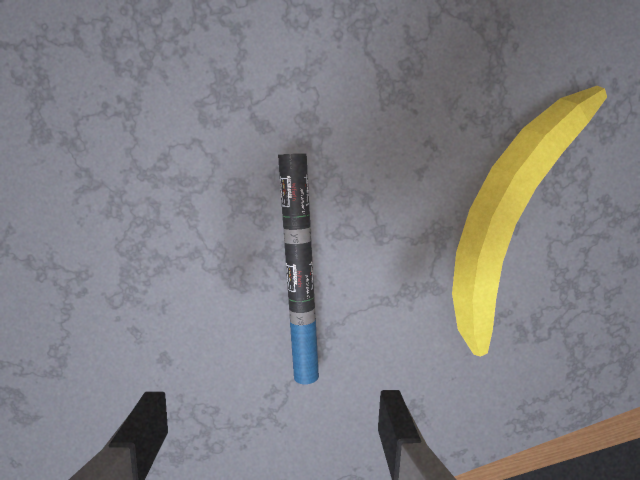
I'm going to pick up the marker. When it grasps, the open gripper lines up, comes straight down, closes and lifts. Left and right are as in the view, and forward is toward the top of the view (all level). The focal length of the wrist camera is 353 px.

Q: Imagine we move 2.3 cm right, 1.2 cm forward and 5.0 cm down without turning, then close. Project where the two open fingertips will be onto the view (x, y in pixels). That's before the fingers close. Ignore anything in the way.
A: (240, 330) and (401, 330)

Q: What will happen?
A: The fingers miss it, and close on air.
